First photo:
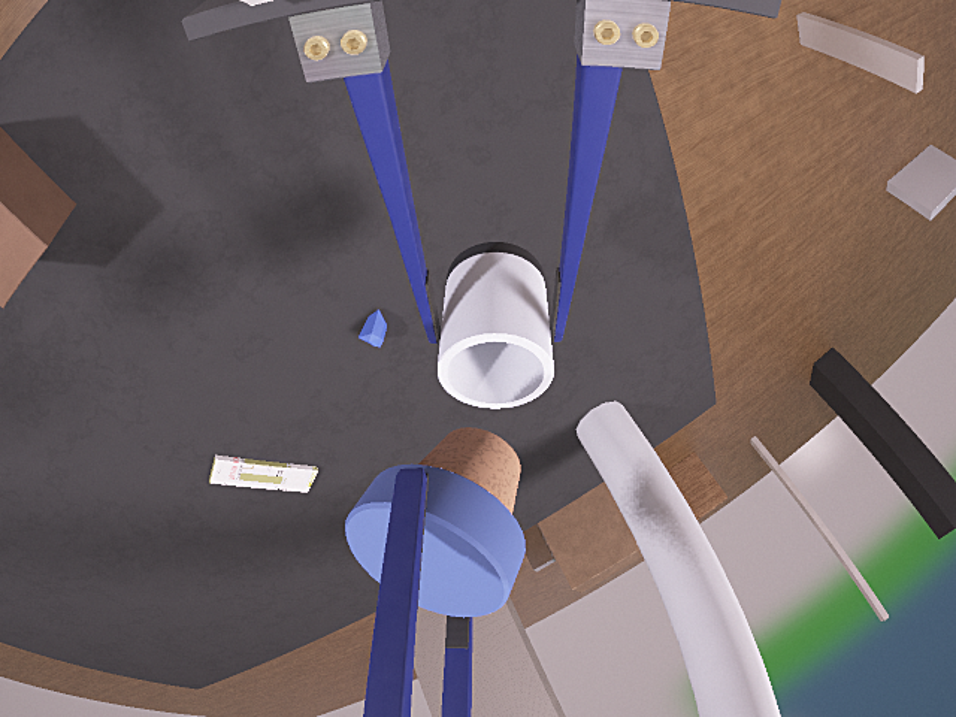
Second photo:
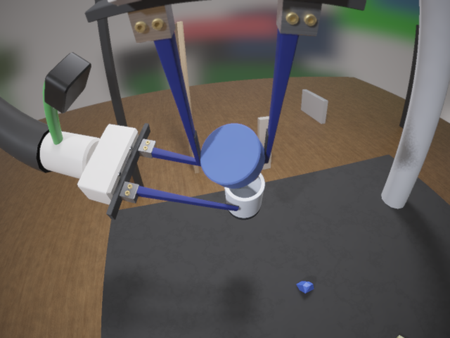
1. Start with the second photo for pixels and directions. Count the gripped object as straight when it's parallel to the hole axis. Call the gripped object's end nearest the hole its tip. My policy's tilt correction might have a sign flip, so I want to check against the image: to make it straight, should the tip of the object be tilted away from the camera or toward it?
The tip should be tilted toward the camera.
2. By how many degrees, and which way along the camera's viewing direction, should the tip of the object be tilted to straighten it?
18° toward the camera
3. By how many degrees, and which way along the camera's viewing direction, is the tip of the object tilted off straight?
18° away from the camera
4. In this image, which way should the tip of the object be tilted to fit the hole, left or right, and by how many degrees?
Left, 18 degrees
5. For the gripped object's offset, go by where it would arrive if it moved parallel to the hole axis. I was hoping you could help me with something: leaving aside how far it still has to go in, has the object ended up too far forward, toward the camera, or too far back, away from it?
forward
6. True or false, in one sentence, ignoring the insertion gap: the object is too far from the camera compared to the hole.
False, it is not too far from the camera.
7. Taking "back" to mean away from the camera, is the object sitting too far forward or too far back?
too far forward
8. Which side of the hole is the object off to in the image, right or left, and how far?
Right, 1.4 mm
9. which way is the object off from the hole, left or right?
right
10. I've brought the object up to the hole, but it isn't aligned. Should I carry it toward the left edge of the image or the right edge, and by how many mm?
The left edge, 1.4 mm
